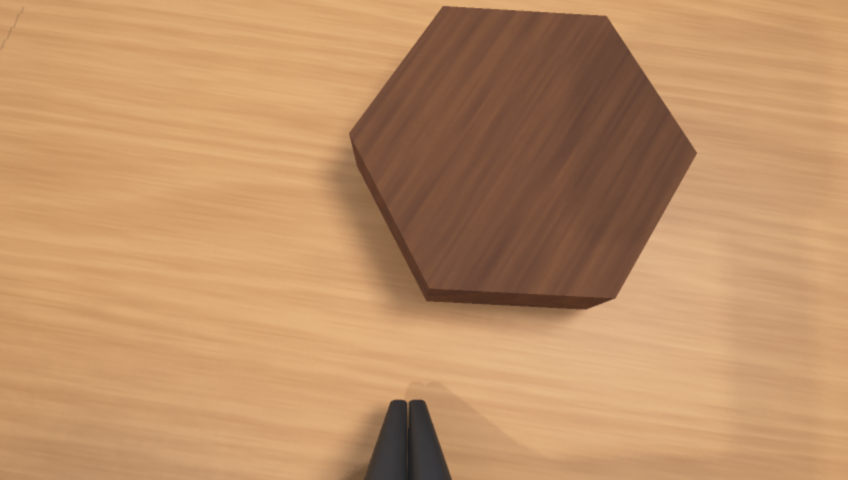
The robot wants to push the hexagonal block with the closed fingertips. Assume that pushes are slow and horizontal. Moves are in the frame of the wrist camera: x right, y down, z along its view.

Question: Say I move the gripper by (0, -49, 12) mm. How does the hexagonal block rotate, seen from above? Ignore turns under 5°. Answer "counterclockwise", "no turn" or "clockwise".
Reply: clockwise

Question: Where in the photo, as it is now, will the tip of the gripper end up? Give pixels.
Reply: (411, 200)

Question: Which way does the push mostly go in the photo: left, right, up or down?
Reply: up

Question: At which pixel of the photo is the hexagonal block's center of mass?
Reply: (515, 160)

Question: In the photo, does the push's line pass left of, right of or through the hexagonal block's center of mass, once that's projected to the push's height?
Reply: Left of it

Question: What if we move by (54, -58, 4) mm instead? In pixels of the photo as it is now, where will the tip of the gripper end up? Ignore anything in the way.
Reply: (643, 157)
